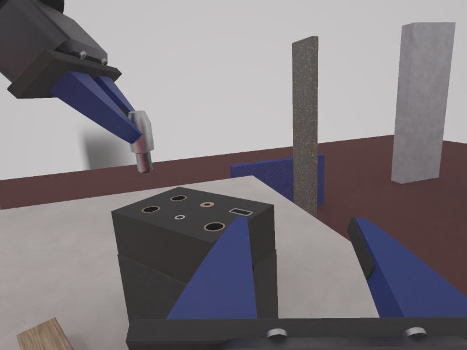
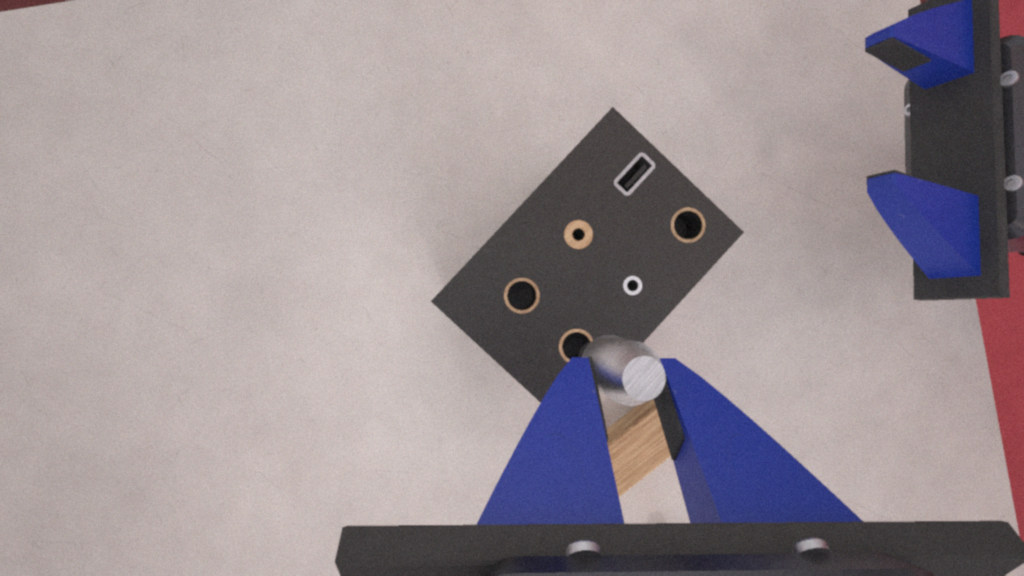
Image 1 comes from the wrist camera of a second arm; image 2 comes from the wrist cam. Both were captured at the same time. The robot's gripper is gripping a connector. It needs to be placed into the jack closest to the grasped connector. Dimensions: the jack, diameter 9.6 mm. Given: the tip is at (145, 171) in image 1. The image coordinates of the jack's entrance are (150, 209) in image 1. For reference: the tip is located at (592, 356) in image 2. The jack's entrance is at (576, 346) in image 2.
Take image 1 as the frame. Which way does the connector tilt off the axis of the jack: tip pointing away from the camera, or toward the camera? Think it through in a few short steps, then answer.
If it were straight, the connector would be seen about 77° from end-on
It's seen about 73° from end-on
Its back end leans 77 - 73 = 4° toward the camera, so its tip points away from the camera
=> Away
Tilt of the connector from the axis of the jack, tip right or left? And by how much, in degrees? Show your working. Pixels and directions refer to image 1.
Tip at (145, 171)
30 mm back along its center line: (138, 123)
If it were straight, that would be at (139, 123)
The difference has a component of 0.4 px left
At about 1.73 px/mm, that's 0.4 / 1.73 = 0.2 mm
Its back end leans asin(0.2 / 30) = 0° that way
=> 0 deg
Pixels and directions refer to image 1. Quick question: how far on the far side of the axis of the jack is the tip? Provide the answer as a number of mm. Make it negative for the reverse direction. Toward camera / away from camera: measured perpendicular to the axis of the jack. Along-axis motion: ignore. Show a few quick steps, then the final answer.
Tip at (145, 171), jack at (150, 209)
Gap along the axis ≈ 25.4 mm
Pushed straight in, it lands at (150, 209)
Its miss has a component of 0.0 px toward the camera
Scale that way ≈ 0.51 px/mm
Offset = 0.0 / 0.51 = 0.0 mm
=> 0.0
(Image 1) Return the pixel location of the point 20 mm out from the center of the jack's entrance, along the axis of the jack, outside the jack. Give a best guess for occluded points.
(146, 179)
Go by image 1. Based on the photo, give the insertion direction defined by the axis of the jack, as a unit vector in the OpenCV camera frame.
[0.06, 0.96, 0.26]
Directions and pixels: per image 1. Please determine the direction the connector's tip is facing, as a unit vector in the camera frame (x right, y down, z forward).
[0.04, 0.94, 0.33]
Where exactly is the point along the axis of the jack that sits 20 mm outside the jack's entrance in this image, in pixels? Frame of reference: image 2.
(588, 354)
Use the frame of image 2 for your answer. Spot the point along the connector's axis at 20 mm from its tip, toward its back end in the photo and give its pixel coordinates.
(616, 366)
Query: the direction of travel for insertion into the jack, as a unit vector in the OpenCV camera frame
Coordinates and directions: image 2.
[-0.05, 0.00, 1.00]
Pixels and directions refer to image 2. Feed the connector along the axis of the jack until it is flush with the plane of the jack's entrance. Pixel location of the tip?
(576, 346)
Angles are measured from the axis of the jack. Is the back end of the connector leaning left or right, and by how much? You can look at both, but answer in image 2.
Right, 5°
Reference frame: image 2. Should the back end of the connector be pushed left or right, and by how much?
Left, 5°
